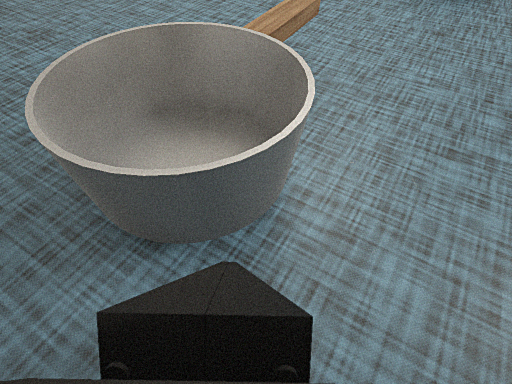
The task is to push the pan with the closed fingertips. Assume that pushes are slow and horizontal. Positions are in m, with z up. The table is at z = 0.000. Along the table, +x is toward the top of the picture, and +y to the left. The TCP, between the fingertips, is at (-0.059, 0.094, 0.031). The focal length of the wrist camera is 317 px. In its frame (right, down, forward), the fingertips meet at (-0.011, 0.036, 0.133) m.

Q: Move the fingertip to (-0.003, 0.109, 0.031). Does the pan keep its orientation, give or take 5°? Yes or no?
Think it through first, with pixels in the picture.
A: The push goes from (228, 278) to (207, 179).
In the picture, it goes mostly up.
The center of mass is at (193, 130). Projected to the push's height, it's at (192, 121).
The push's line passes through the center of mass.
Pushing up, through the center of mass, slides it with almost no turn.
Answer: Yes
